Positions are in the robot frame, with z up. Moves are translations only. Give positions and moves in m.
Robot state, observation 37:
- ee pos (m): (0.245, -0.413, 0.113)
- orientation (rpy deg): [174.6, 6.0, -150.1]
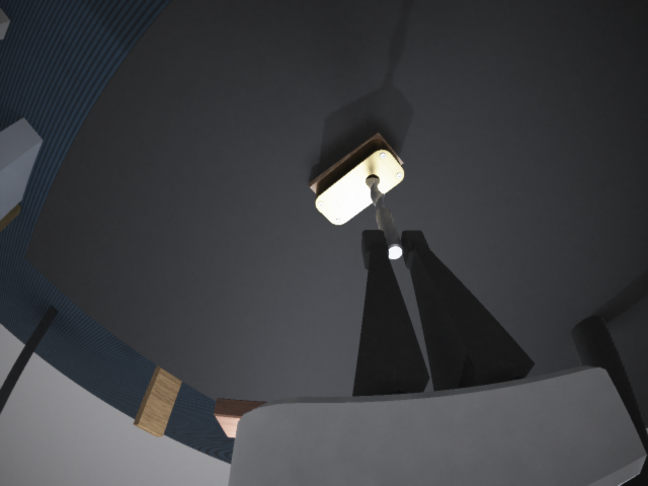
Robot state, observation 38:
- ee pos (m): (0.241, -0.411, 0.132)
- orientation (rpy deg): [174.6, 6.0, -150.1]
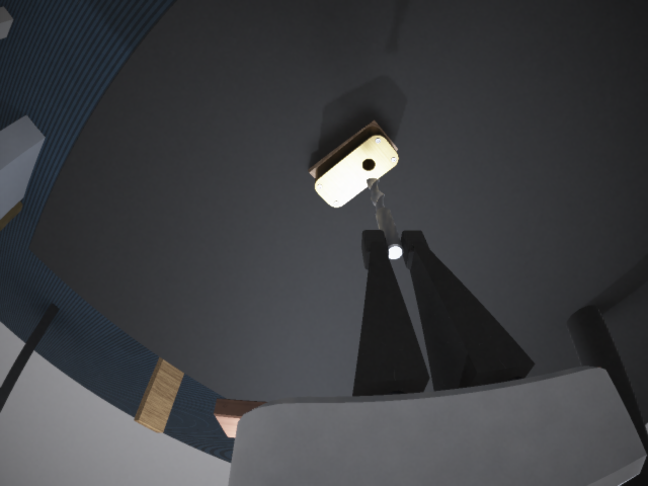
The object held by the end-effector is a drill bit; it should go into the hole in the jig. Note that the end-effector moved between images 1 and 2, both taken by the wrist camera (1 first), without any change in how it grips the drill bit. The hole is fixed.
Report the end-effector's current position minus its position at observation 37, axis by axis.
(-0.004, 0.002, 0.019)
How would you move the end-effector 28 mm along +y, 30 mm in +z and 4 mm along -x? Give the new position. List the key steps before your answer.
Now at (0.241, -0.411, 0.132)
Move by (-0.004, 0.028, 0.030)
x: 0.241 - 0.004 = 0.237
y: -0.411 + 0.028 = -0.383
z: 0.132 + 0.030 = 0.162
Final answer: (0.237, -0.383, 0.162)
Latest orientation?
[174.6, 6.0, -150.1]
